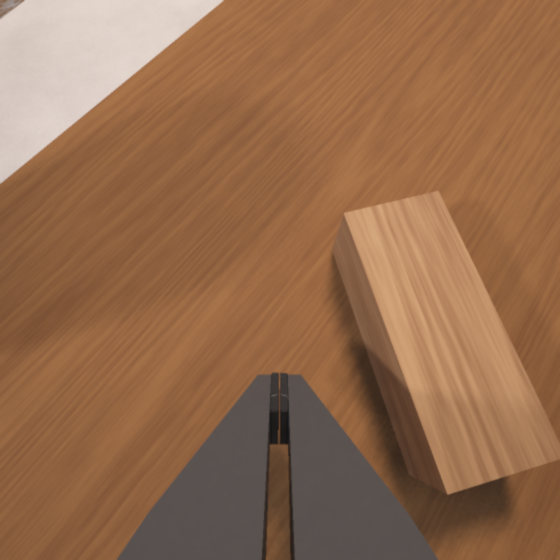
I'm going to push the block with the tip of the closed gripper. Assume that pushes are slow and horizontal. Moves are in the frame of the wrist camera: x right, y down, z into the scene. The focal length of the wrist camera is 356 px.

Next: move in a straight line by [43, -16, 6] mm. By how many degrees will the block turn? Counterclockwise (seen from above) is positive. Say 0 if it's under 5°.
0
